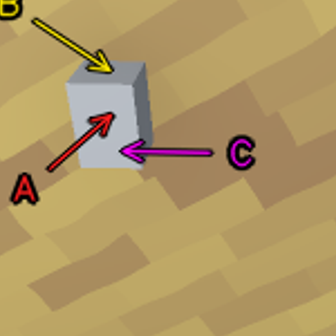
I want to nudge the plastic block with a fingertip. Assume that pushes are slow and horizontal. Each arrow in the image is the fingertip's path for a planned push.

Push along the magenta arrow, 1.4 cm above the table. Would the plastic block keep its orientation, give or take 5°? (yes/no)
no
